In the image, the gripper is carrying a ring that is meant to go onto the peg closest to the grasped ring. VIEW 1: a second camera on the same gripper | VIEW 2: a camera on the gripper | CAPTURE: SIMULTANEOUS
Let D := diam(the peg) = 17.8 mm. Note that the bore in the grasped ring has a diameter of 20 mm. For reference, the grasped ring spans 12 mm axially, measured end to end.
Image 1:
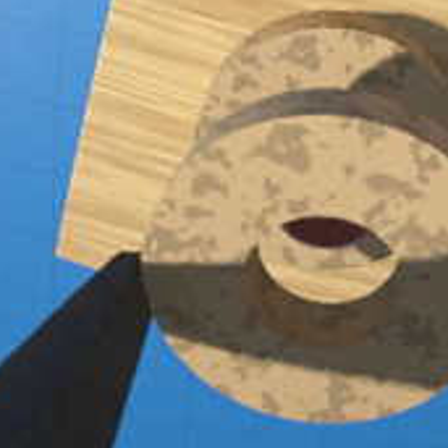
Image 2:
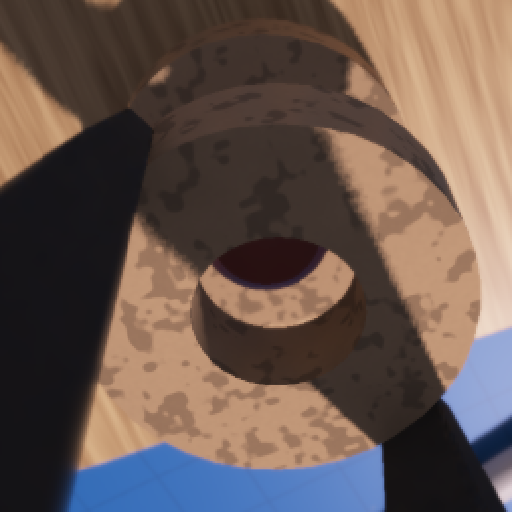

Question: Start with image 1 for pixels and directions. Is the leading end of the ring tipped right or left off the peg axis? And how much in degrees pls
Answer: 4 degrees right

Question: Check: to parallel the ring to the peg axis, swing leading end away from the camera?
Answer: No

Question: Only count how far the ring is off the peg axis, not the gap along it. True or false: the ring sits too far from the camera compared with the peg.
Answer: True
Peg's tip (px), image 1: (329, 205)
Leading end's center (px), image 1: (329, 242)
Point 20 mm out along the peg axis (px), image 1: (331, 276)
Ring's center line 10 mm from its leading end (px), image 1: (324, 276)
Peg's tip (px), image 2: (266, 235)
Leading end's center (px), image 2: (276, 260)
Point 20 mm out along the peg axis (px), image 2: (270, 302)
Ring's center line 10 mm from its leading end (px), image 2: (277, 303)
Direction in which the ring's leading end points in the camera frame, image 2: [-0.03, -0.51, 0.86]
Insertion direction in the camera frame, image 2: [-0.05, -0.42, 0.90]
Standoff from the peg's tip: 9 mm
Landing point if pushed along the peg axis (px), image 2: (273, 231)
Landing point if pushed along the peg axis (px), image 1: (328, 211)
